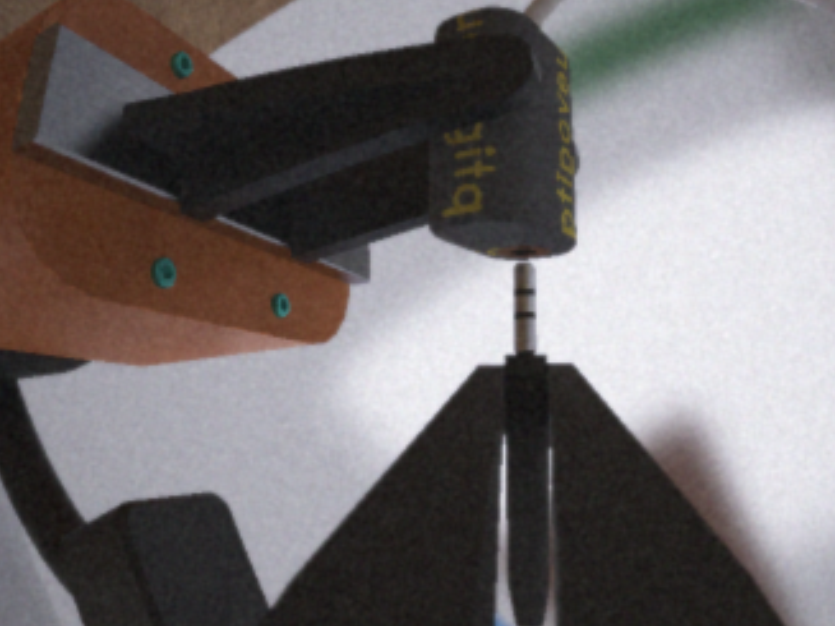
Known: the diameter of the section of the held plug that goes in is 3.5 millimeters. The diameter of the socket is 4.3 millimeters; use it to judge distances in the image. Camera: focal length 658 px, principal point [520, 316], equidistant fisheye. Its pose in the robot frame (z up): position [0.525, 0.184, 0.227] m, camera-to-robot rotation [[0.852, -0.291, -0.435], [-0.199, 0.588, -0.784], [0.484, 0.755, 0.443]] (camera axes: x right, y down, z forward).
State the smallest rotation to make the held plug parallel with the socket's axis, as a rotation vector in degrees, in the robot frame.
[0, 0, 0]
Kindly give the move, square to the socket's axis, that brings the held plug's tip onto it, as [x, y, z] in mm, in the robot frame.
[-2.0, -2.9, 2.2]
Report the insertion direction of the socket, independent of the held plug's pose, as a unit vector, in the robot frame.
[0.22, -0.68, -0.70]
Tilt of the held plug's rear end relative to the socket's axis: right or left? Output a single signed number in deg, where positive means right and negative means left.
+0.1
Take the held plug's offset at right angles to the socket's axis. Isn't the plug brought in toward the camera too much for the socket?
Yes
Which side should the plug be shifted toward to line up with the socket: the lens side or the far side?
the far side
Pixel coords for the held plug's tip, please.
[524, 263]
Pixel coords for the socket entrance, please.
[523, 251]
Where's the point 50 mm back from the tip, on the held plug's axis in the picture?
[529, 590]
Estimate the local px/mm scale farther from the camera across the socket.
1.4
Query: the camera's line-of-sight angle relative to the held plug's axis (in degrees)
78.1 degrees
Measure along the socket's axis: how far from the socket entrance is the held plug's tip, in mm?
2.7 mm
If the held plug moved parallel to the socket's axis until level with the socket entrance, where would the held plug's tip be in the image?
[523, 245]
